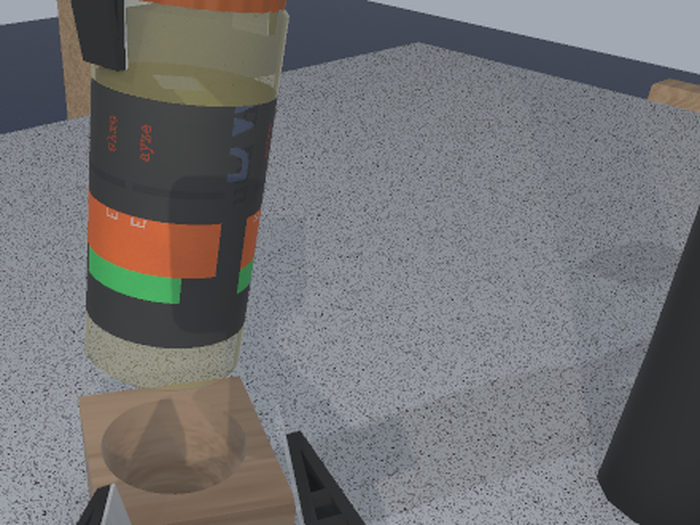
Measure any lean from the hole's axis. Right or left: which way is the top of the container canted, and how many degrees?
Right, 5 degrees
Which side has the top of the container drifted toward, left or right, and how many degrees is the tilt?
Right, 5°
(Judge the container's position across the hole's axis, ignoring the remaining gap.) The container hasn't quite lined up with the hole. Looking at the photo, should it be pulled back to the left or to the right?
It should be pulled back to the right.
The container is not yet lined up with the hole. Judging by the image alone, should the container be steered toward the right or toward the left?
Toward the right
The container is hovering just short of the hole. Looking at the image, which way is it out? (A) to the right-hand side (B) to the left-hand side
B
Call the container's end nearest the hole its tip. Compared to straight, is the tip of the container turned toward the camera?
Yes
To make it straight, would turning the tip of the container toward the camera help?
No
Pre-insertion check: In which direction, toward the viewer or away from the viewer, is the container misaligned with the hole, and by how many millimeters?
Away from the viewer, 4.6 mm
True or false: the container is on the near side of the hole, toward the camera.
False
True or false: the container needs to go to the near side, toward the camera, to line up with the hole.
True
